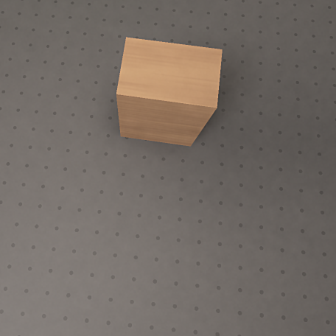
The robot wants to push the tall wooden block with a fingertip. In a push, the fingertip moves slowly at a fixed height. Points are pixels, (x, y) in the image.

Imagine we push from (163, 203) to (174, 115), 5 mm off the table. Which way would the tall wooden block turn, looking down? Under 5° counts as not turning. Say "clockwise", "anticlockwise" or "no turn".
anticlockwise
